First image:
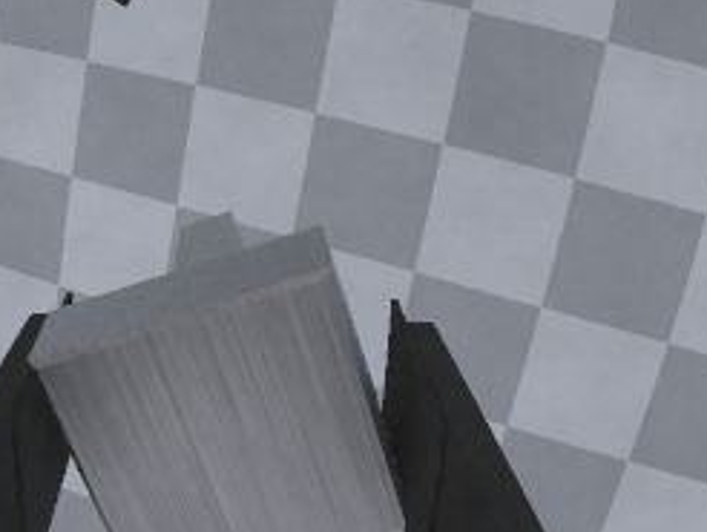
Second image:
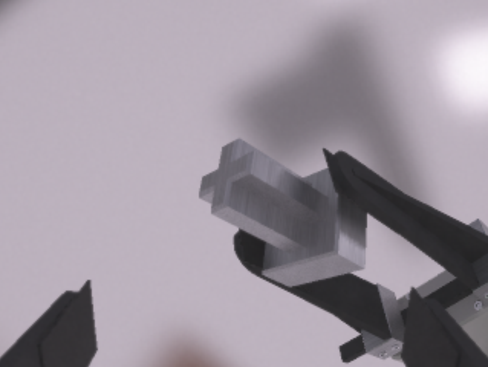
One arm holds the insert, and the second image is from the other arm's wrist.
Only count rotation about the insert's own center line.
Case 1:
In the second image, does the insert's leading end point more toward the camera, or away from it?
toward
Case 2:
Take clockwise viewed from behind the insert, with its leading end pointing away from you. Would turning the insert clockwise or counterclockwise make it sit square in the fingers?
clockwise
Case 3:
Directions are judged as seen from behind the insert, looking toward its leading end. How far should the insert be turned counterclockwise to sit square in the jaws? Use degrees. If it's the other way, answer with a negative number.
-20
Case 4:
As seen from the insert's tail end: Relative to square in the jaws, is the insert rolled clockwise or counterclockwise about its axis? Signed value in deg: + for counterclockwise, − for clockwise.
20
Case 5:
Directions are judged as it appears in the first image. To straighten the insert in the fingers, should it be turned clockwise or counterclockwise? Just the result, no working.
clockwise
